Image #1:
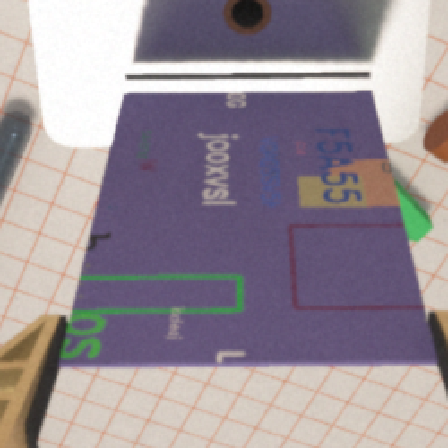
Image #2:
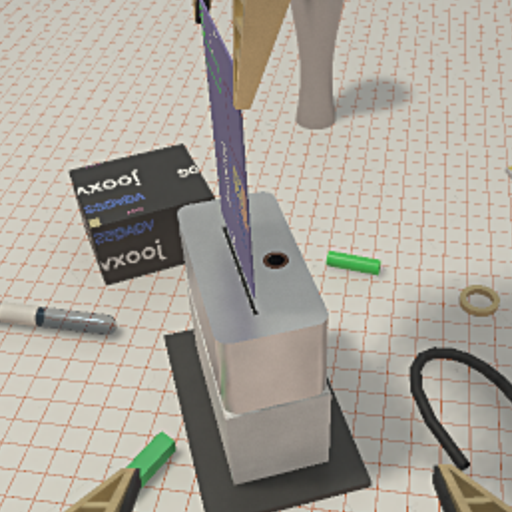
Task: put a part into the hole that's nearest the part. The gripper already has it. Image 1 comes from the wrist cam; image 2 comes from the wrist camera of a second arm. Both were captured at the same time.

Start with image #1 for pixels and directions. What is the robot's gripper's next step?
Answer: It's lined up and straight, so push it straight in.
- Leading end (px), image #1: [247, 92]
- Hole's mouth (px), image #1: [247, 76]
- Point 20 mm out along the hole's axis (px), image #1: [248, 119]
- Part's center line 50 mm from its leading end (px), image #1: [248, 222]
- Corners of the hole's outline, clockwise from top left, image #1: [129, 74], [366, 72], [366, 78], [129, 80]
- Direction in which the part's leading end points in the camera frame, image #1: [0.00, -0.50, 0.87]
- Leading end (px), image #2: [237, 252]
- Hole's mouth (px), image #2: [238, 267]
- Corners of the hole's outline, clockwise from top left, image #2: [222, 228], [226, 227], [257, 312], [253, 313]
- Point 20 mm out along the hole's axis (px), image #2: [235, 227]
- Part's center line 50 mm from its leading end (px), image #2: [227, 137]
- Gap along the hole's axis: 7.8 mm
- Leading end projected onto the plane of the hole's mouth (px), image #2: [238, 267]
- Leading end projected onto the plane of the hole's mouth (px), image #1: [247, 76]
